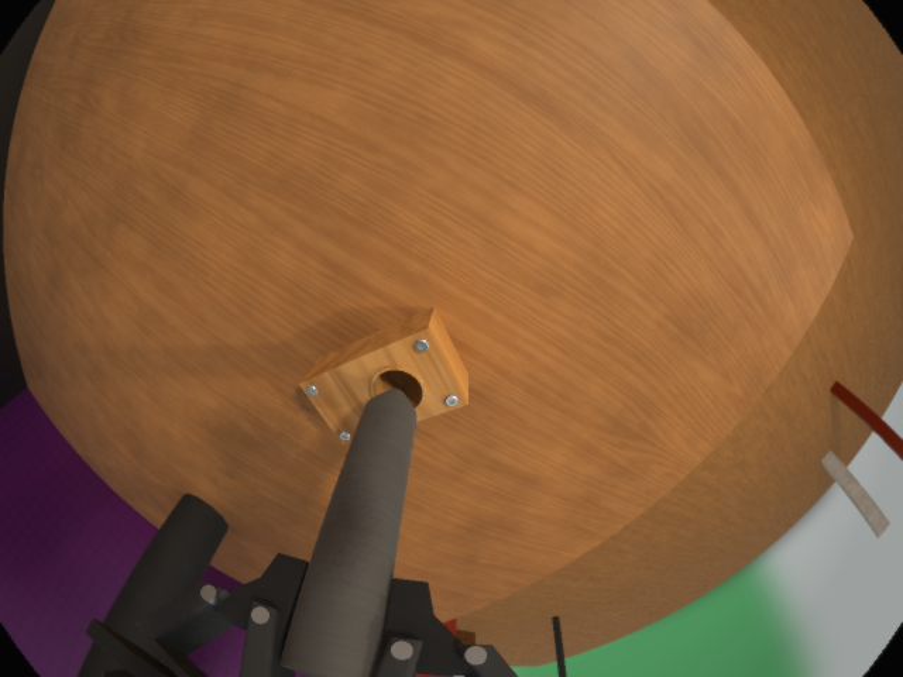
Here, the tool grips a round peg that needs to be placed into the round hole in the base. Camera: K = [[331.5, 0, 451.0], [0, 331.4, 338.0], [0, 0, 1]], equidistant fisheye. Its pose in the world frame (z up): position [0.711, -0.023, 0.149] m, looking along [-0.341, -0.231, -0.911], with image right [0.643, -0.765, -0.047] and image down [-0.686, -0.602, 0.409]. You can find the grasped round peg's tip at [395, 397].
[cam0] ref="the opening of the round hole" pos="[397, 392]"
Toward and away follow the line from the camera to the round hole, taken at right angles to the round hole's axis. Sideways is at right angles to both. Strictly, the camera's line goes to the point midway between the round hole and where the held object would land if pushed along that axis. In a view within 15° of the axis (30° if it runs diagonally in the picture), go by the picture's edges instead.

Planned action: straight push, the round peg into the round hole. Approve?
Yes. It's lined up and straight, so slide it straight in.

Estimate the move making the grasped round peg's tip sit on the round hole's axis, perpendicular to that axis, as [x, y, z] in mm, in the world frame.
[0.3, 0.0, 0.0]

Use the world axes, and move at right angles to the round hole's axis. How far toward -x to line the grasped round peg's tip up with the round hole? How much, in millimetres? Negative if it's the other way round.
0

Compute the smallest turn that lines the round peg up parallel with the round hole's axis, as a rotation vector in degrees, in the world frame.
[-2, 0, 0]

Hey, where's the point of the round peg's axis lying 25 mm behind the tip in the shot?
[384, 436]

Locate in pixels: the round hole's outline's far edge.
[391, 410]

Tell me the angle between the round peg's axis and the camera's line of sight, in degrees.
37.3

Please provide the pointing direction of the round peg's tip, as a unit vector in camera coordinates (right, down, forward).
[0.02, -0.43, 0.90]

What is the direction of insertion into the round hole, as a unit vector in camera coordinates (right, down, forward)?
[0.05, -0.41, 0.91]

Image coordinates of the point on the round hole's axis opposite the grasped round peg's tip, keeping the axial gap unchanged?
[395, 397]

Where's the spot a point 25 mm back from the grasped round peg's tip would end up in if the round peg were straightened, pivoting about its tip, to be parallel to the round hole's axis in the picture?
[382, 435]

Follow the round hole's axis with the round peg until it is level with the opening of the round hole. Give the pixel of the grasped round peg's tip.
[397, 392]
